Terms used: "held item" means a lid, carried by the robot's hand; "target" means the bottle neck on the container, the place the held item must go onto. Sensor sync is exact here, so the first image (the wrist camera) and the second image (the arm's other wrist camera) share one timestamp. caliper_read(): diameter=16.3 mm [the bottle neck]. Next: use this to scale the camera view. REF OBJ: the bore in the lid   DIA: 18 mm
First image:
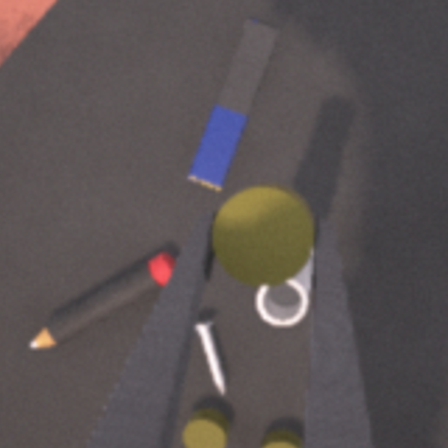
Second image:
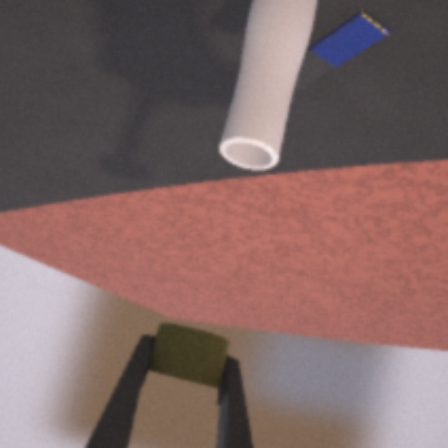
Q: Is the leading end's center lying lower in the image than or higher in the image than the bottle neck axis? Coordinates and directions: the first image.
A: higher
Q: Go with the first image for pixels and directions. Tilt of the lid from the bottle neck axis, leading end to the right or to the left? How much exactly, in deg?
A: 0.0°
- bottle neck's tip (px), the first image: (282, 302)
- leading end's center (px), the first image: (268, 228)
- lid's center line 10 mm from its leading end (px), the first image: (264, 234)
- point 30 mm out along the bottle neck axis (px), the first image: (275, 328)
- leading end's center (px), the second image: (194, 332)
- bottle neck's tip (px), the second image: (248, 155)
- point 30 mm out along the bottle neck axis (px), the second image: (222, 257)
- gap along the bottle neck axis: 47 mm
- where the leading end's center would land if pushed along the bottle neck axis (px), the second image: (229, 195)
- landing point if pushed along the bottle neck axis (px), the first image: (281, 208)
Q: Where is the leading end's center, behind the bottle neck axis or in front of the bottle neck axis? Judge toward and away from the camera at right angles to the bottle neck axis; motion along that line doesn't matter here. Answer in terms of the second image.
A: behind
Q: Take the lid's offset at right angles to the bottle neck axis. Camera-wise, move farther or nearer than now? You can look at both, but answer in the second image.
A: Nearer
